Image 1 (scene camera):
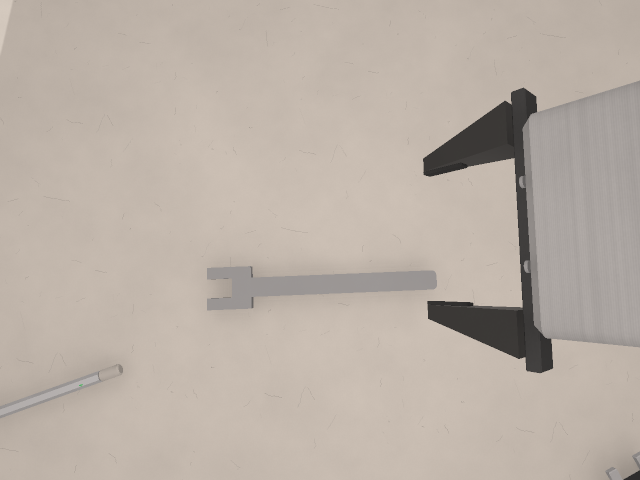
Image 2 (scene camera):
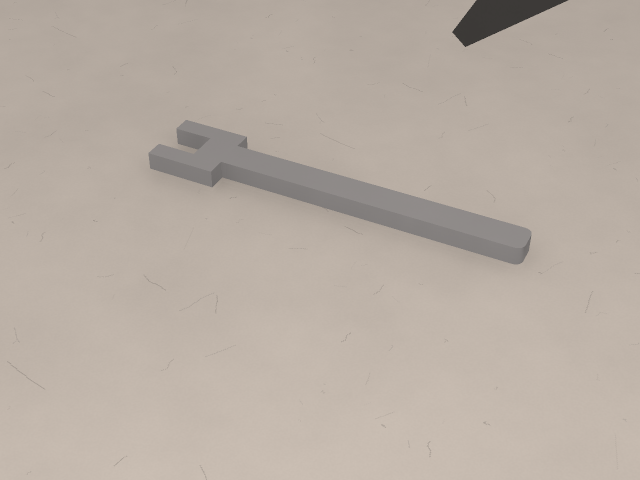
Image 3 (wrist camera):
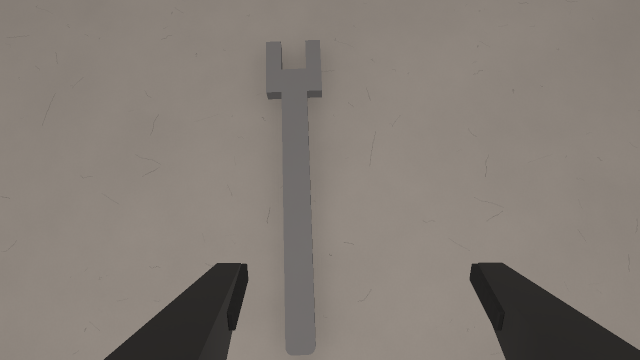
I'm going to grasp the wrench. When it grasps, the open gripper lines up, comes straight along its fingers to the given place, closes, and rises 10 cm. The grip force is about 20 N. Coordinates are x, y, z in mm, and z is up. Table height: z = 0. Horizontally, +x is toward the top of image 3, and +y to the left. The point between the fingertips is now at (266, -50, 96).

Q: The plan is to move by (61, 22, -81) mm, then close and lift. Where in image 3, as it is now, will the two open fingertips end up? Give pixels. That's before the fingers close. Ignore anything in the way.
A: (236, 164) and (364, 163)

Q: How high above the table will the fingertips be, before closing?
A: 15 mm

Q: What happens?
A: The fingers miss it, and close on air.
